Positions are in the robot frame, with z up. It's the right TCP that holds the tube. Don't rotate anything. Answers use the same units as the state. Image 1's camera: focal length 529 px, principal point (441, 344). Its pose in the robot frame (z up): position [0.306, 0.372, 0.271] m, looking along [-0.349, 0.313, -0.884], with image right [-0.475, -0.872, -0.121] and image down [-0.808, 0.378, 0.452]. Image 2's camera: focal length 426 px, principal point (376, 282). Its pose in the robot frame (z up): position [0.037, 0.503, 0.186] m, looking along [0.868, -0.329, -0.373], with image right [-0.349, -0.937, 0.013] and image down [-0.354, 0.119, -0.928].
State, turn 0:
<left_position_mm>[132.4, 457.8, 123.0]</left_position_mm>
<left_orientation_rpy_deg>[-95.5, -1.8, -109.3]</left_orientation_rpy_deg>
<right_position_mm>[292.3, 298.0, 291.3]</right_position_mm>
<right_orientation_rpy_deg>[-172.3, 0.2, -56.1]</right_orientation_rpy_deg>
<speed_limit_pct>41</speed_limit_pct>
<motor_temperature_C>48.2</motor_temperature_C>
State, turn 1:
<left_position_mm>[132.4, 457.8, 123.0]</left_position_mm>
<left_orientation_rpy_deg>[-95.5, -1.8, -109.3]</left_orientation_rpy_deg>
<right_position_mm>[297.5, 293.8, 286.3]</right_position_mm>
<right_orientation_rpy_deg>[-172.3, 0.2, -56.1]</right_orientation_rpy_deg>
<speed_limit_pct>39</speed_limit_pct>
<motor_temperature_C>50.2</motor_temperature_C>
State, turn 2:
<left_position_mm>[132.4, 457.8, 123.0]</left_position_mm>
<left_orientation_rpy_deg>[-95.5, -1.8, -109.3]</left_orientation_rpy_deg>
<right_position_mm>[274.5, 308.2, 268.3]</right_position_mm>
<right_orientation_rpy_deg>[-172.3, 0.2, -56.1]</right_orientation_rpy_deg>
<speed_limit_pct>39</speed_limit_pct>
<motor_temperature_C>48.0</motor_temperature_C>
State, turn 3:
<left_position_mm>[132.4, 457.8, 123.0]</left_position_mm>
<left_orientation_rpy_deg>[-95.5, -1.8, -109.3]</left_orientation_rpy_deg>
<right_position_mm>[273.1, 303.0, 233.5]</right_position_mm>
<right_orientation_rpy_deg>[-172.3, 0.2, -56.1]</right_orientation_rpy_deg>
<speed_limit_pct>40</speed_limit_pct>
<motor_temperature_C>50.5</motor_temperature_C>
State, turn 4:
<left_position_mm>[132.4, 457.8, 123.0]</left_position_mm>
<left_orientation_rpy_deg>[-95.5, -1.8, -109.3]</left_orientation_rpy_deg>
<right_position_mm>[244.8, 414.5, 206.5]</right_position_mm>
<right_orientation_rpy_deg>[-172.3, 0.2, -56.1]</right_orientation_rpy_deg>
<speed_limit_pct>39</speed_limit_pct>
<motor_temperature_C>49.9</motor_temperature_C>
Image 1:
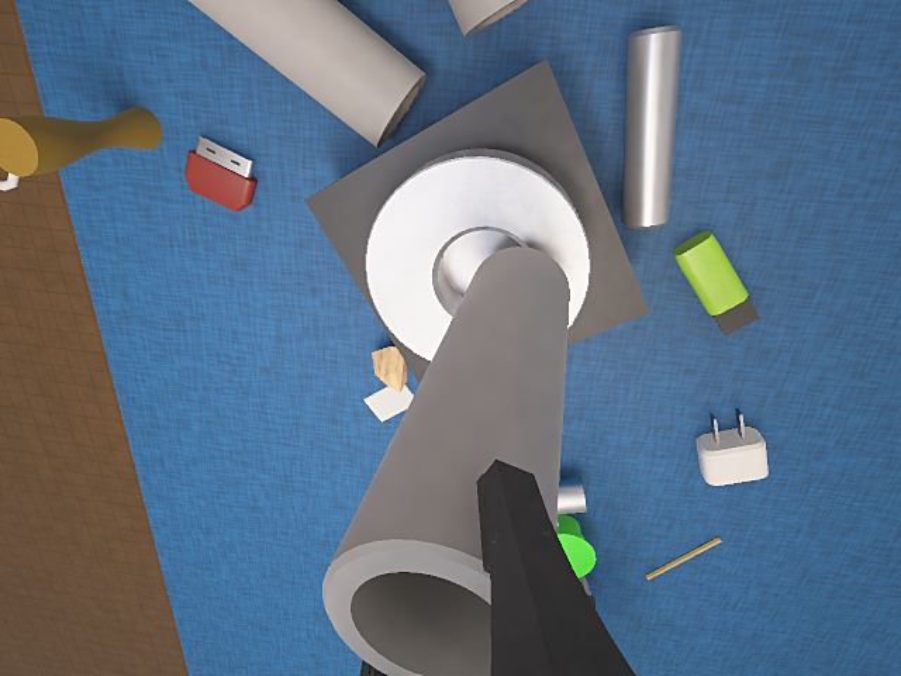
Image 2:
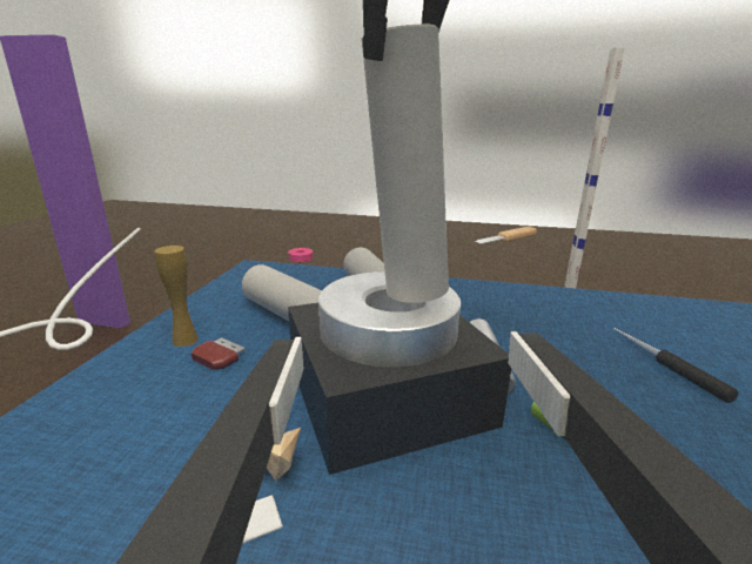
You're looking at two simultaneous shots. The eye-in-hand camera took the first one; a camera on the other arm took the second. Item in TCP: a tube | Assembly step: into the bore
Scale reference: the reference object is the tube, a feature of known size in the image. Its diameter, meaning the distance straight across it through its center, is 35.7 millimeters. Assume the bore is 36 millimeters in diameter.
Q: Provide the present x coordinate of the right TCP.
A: 244.8
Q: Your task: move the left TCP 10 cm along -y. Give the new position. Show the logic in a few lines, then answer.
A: Now at [132.4, 457.8, 123.0]
Move by [0.0, -100.0, 0.0]
x: 132.4 + 0.0 = 132.4
y: 457.8 - 100.0 = 357.8
z: 123.0 + 0.0 = 123.0
Answer: [132.4, 357.8, 123.0]
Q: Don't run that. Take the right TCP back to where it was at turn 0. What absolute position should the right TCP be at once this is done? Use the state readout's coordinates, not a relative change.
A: [292.3, 298.0, 291.3]
